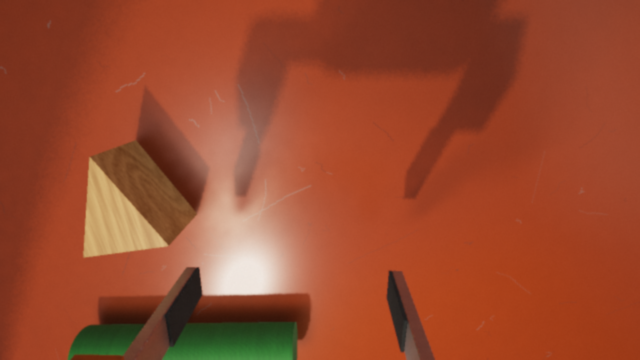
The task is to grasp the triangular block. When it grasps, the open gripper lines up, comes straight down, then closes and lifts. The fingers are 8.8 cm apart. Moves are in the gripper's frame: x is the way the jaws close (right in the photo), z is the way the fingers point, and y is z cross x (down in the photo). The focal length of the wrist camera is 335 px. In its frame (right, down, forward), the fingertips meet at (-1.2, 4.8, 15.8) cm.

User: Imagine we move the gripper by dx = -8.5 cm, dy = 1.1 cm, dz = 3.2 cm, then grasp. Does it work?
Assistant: No.

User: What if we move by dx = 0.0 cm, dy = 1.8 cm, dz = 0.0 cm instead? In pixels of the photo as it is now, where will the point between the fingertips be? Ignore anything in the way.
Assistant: (294, 314)

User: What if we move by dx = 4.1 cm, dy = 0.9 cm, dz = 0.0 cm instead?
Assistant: (379, 300)

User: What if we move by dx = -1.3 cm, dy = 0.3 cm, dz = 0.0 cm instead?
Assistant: (267, 287)

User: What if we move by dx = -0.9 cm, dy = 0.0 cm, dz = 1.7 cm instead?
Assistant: (280, 262)

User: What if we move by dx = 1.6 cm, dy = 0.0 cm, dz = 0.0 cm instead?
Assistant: (327, 282)

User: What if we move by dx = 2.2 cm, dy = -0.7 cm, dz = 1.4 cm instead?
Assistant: (339, 254)
